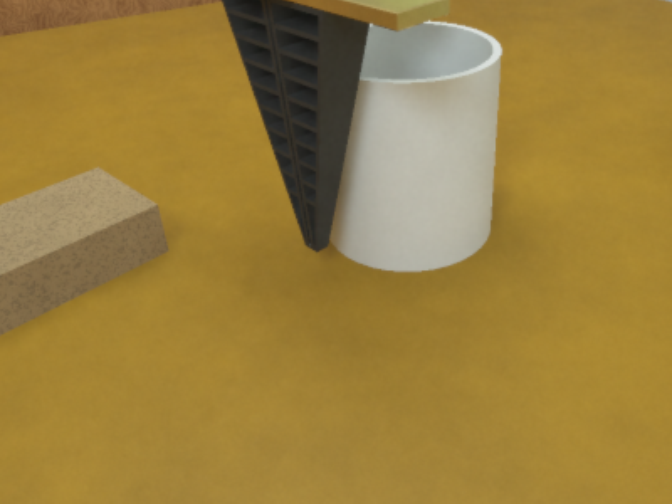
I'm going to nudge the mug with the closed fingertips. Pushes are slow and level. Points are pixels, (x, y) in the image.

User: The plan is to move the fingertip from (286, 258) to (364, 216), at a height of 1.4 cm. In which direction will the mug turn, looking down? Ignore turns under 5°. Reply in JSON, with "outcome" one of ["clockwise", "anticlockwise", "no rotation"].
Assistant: {"outcome": "no rotation"}
